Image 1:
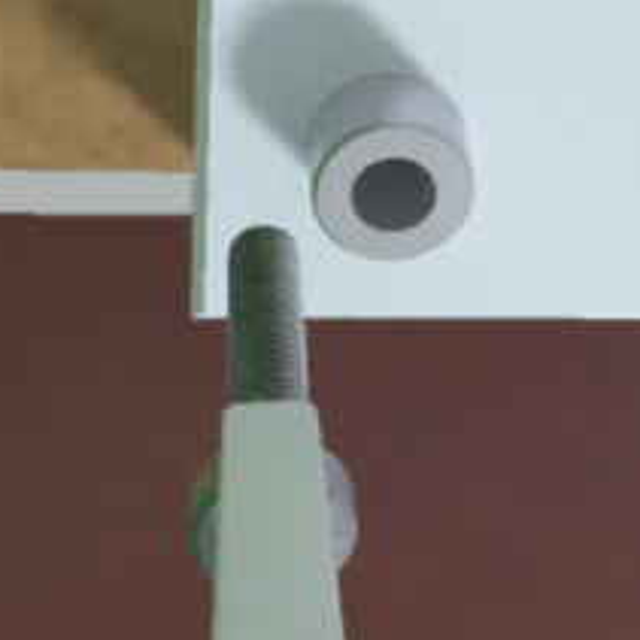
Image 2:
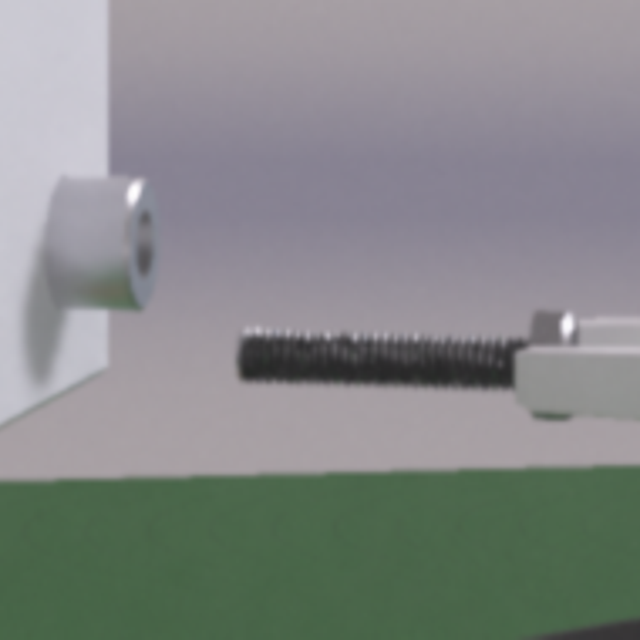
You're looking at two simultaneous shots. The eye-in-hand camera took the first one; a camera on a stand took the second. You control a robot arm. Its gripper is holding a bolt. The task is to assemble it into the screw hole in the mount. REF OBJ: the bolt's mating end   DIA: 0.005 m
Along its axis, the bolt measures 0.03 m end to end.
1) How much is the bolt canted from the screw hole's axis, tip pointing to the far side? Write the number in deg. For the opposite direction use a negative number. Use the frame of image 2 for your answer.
0
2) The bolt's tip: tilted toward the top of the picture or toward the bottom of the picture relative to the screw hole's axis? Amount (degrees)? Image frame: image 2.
0 degrees
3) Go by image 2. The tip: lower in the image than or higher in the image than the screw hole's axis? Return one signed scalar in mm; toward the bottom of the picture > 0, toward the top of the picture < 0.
+9.7
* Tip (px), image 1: [263, 253]
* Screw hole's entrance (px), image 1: [393, 195]
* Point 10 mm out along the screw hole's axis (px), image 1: [403, 271]
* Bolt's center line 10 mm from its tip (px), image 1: [266, 337]
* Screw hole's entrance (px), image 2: [144, 244]
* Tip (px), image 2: [242, 355]
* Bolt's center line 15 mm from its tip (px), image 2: [407, 361]
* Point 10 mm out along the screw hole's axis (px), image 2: [252, 247]
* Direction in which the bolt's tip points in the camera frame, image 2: [-0.97, 0.00, 0.23]
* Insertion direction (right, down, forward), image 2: [-0.97, 0.00, 0.23]
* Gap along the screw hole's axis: 9.2 mm
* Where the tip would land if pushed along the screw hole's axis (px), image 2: [142, 352]
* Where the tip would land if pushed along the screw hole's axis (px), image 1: [260, 183]
